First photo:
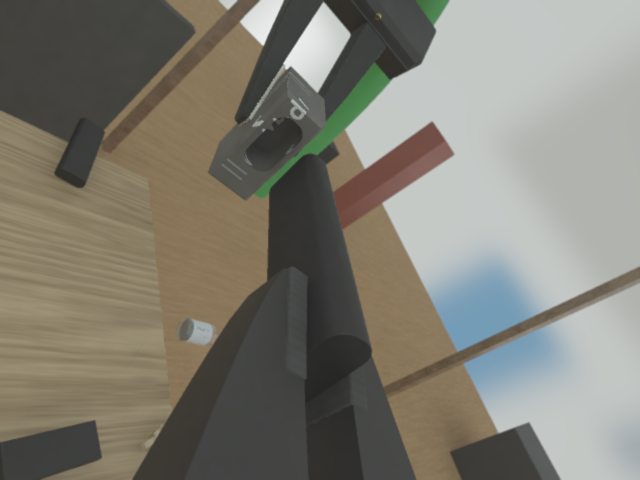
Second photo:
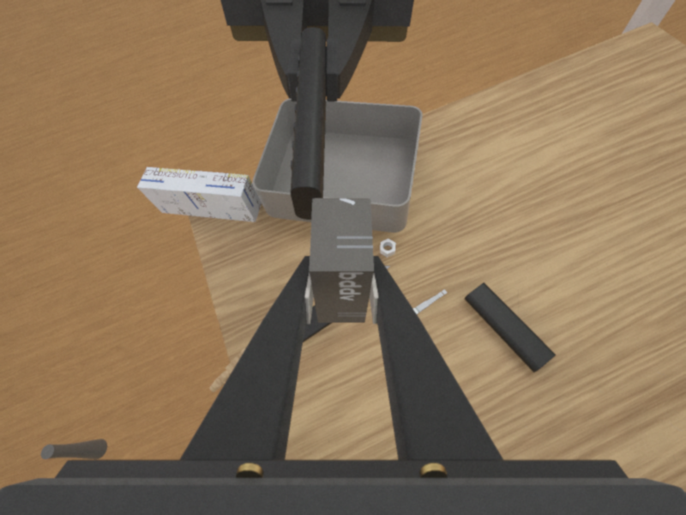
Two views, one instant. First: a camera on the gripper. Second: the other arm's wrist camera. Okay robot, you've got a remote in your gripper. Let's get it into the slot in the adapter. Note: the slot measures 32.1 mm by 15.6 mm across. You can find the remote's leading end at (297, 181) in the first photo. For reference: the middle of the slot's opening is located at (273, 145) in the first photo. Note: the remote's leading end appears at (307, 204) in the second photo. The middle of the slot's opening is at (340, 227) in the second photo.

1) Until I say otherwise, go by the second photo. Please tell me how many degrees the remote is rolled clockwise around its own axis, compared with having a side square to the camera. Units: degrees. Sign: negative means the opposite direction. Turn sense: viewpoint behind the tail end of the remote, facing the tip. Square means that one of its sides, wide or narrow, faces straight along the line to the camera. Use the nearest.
+6
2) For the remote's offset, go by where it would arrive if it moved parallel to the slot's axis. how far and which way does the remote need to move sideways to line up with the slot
16.4 mm right
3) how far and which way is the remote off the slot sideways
16.4 mm left
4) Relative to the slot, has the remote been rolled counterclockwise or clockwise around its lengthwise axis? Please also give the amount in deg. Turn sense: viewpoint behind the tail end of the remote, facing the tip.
0°
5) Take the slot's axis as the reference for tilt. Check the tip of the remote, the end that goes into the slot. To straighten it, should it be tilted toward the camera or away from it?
Toward the camera
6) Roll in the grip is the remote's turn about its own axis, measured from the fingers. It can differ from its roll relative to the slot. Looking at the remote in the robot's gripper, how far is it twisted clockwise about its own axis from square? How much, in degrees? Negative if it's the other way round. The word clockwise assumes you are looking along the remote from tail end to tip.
0
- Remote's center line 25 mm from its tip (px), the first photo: (300, 208)
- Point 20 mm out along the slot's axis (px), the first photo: (269, 166)
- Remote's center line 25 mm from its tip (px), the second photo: (309, 163)
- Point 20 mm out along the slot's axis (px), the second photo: (340, 194)
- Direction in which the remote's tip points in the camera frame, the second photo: [-0.01, 0.93, -0.37]
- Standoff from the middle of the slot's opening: 13.3 mm
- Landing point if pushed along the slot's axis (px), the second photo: (306, 226)
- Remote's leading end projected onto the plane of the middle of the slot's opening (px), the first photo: (298, 167)
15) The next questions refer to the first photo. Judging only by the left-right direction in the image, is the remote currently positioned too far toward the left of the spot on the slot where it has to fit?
No
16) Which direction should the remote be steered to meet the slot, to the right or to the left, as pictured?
It should be steered to the left.
